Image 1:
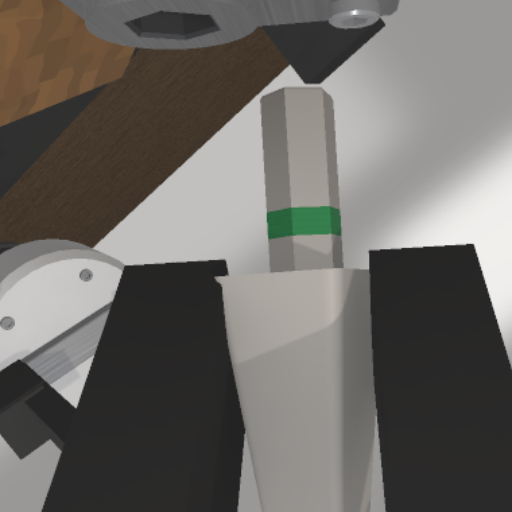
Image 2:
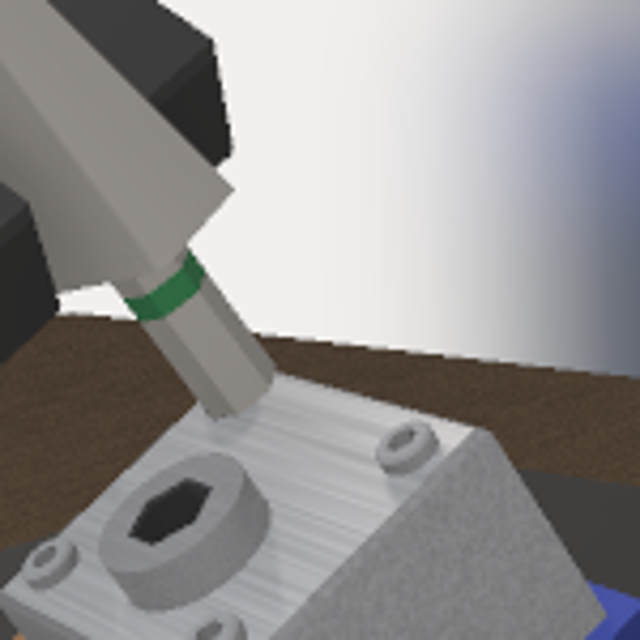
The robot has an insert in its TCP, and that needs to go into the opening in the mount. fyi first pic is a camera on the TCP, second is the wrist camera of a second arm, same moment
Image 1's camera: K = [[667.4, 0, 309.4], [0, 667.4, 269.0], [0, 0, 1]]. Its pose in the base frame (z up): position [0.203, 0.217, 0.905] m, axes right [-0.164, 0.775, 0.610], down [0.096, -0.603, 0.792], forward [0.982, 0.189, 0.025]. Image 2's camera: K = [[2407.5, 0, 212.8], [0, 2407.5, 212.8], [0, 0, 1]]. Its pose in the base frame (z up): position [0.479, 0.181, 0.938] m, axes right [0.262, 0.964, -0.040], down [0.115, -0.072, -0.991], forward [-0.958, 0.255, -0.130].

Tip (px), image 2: (245, 393)
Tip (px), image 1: (296, 96)
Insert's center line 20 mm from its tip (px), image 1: (308, 291)
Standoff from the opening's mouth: 6.4 mm
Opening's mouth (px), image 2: (170, 511)
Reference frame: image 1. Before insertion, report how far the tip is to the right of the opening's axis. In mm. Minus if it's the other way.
11.5
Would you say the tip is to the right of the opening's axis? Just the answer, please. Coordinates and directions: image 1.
Yes
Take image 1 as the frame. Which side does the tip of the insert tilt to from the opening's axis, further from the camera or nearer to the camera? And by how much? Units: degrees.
6 degrees further
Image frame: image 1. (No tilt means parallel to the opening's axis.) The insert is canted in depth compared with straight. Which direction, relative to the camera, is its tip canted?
Away from the camera
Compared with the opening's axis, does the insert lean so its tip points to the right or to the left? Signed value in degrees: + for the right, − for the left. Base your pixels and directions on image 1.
1
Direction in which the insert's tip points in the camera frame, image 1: [-0.06, -1.00, 0.03]
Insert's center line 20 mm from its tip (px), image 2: (121, 227)
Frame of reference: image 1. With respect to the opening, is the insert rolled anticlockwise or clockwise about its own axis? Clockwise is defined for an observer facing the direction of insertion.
Anticlockwise
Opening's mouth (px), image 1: (173, 26)
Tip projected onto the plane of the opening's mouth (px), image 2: (279, 444)
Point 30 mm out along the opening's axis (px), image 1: (198, 340)
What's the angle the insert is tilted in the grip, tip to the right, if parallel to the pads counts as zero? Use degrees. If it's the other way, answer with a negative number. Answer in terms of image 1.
0
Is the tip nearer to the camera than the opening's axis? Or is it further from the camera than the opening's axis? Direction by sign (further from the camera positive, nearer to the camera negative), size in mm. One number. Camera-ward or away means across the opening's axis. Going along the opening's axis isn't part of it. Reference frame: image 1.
3.8
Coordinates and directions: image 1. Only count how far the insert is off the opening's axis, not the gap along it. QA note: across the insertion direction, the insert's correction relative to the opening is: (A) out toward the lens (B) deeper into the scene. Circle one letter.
A
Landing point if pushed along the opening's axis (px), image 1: (292, 33)
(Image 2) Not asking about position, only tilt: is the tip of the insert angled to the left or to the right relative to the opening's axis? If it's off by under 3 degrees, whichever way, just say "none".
none
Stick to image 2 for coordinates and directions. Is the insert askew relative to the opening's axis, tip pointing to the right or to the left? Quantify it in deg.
2 degrees right
